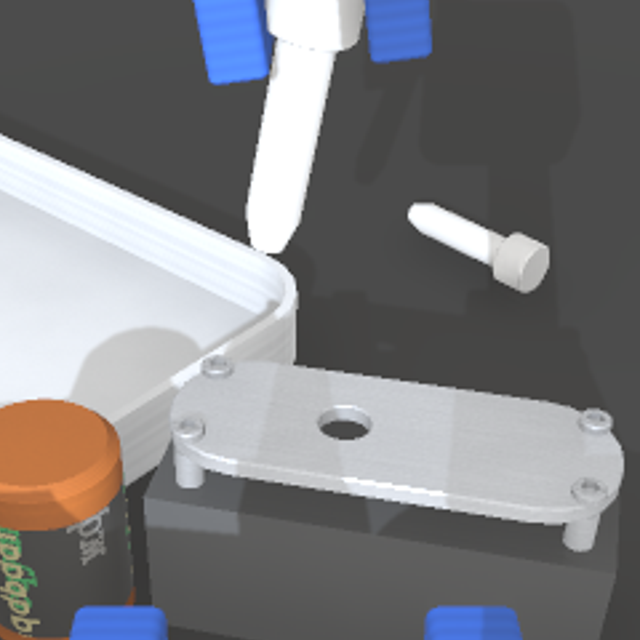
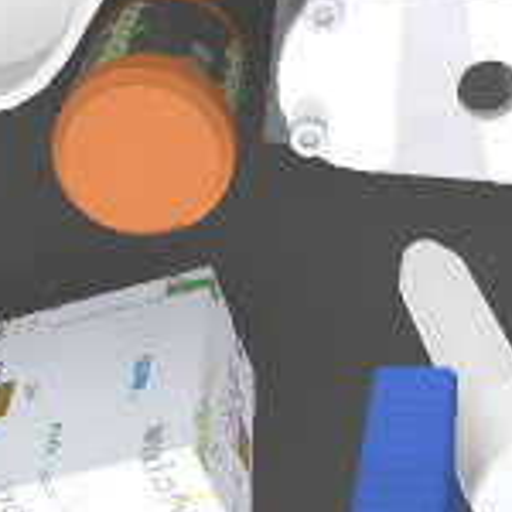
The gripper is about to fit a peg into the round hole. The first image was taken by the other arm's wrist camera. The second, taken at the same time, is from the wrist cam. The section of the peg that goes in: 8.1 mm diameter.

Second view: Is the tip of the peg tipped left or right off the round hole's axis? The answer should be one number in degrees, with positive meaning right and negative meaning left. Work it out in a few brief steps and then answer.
Tip at [422, 258]
30 mm back along its center line: [501, 412]
If it were straight, that would be at [451, 418]
The difference has a component of 49.9 px right
At about 10.12 px/mm, that's 49.9 / 10.12 = 4.9 mm
Its back end leans asin(4.9 / 30) = 9° that way, so its tip points left
Answer: -9
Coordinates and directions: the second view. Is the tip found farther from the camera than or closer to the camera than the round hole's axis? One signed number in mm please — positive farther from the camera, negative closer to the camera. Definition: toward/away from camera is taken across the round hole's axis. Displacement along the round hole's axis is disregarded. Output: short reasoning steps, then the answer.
The second view: tip at [422, 258], round hole at [490, 90]
The first view: tip at [267, 244], round hole at [345, 422]
Let g be the gap along the axis, d the offset away from the second view's camera, and s the offset to the right in the second view
s ≈ -14.1 mm
In the second view it looks 16.1 mm out along the axis: 0.42 g + 0.9 d + 0.09 s = 16.1
In the first view it looks 26.1 mm out along the axis: 0.8 g - 0.59 d + 0.13 s = 26.1
Solving: g = 36.6 mm, d = 2.2 mm
Answer: 2.2
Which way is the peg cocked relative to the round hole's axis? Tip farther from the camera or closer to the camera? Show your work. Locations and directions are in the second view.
If it were straight, the peg would be seen about 32° from end-on
It's seen about 35° from end-on
Its back end leans 35 - 32 = 3° farther from the camera, so its tip points closer to the camera
Answer: Closer
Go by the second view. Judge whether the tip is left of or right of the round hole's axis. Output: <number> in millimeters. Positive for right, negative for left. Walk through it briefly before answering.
Tip at [422, 258], round hole at [490, 90]
Gap along the axis ≈ 36.7 mm
Pushed straight in, it lands at [400, 127]
Its miss has a component of 96.3 px left
Scale that way ≈ 6.83 px/mm
Offset = 96.3 / 6.83 = 14.1 mm
Answer: -14.1
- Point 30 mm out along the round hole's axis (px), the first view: [353, 269]
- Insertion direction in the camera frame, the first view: [-0.02, 0.74, 0.68]
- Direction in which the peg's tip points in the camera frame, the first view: [-0.19, 0.71, 0.68]
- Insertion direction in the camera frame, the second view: [-0.17, -0.56, 0.81]
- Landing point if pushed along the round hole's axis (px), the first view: [266, 436]
